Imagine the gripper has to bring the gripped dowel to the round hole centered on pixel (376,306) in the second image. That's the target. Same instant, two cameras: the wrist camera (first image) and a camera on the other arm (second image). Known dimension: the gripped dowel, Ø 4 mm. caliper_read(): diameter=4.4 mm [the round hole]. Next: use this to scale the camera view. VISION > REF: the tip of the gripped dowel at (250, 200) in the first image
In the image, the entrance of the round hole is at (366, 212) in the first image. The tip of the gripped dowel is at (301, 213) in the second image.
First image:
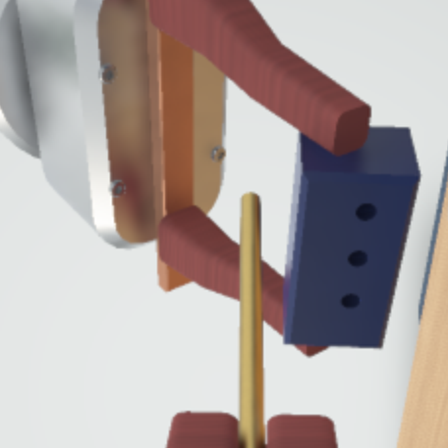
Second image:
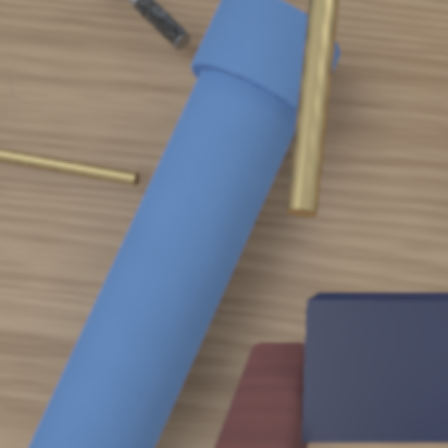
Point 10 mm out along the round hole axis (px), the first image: (370, 240)

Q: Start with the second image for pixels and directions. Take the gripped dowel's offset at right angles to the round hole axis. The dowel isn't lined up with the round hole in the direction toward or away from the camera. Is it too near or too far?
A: Too near

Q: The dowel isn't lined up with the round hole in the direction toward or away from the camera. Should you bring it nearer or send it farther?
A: Farther
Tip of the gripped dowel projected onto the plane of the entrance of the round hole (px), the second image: (299, 275)

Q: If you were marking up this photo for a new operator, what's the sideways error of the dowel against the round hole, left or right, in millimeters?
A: Left, 11 mm

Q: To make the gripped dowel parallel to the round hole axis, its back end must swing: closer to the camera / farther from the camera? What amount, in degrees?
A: 1° closer
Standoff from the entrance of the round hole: 8 mm
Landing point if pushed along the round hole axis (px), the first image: (251, 177)
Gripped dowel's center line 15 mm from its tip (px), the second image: (313, 105)

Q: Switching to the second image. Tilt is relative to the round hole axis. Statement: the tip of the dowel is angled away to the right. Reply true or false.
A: false

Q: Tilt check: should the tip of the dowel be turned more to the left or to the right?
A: right
